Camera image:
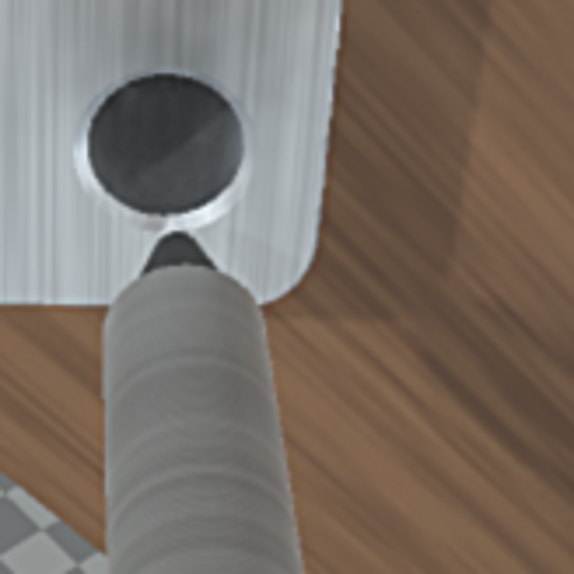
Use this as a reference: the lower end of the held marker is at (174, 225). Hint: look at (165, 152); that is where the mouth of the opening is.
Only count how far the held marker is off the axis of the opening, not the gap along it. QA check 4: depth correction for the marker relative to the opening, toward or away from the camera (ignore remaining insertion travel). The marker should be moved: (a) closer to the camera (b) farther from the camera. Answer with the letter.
a
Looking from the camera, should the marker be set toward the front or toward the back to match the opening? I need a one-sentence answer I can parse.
It should be set toward the front.
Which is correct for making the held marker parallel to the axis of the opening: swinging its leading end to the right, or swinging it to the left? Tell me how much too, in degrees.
1° right
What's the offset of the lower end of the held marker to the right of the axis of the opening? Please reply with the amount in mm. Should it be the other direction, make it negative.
+0.6
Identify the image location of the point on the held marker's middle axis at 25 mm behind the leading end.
(186, 357)
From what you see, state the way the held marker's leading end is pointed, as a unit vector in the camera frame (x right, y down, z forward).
[-0.06, -0.56, 0.83]
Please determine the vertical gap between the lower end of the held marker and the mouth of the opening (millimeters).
10.4
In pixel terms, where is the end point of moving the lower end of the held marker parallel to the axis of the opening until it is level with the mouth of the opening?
(172, 179)
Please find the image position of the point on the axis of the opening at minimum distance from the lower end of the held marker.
(167, 197)
